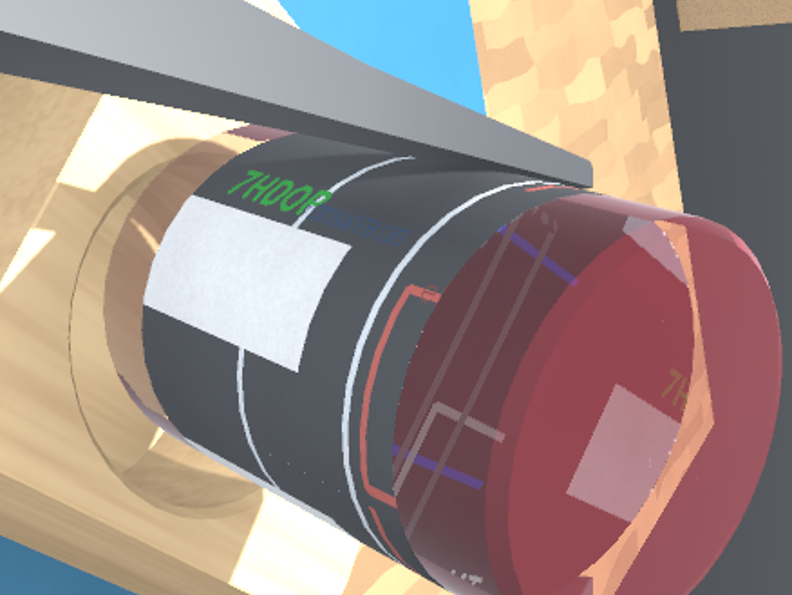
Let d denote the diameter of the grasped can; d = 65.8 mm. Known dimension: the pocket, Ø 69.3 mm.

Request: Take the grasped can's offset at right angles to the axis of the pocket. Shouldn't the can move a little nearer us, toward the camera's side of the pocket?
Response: No
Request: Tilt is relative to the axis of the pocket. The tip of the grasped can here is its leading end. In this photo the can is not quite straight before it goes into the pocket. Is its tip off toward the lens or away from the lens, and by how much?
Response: Away from the lens, 16°
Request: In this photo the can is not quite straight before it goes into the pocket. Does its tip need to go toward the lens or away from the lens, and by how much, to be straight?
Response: Toward the lens, 16°
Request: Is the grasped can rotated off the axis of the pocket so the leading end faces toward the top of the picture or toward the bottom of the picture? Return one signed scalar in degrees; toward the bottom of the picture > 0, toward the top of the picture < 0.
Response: -13
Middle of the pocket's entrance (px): (226, 336)
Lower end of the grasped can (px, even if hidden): (269, 290)
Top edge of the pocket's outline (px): (227, 164)
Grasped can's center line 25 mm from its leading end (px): (347, 320)
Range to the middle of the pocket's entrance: 24.2 cm
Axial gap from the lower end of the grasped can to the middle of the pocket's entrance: 12 mm
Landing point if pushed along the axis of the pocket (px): (219, 290)
